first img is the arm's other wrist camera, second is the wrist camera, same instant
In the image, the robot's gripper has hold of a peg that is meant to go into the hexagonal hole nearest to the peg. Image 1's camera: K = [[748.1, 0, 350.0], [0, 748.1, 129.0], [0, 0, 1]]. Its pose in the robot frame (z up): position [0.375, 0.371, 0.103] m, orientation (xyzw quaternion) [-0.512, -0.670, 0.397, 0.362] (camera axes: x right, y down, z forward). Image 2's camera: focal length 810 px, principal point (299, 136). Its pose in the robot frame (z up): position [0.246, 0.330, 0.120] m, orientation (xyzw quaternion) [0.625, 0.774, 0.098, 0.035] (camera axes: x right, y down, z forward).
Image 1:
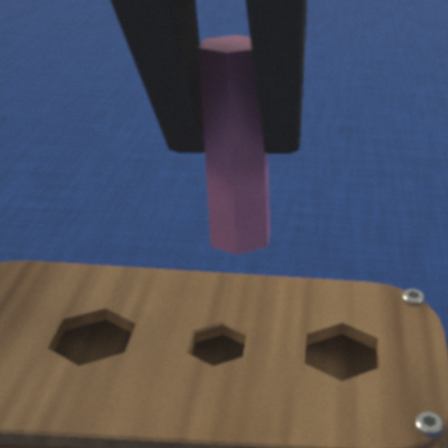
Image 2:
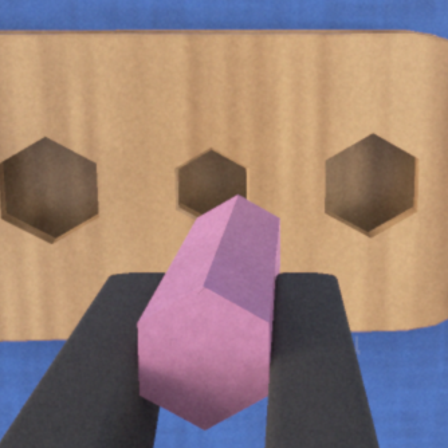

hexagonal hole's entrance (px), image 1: (218, 343)
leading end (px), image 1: (241, 238)
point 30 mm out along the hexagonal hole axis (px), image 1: (219, 199)
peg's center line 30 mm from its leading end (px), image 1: (233, 65)
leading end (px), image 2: (238, 241)
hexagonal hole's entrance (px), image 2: (212, 188)
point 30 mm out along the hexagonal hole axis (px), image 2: (201, 263)
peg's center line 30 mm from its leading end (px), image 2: (209, 340)
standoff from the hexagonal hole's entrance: 23 mm
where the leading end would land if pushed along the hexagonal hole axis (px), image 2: (239, 189)
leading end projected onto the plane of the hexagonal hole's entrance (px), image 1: (239, 344)

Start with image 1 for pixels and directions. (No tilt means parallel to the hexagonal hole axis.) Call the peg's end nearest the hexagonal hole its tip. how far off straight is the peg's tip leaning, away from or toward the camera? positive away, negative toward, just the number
-5°

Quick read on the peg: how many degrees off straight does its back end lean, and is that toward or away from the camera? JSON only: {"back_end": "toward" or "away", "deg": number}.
{"back_end": "away", "deg": 5}

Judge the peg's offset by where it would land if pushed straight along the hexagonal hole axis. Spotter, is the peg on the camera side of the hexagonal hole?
Yes

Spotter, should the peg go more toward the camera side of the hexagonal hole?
No
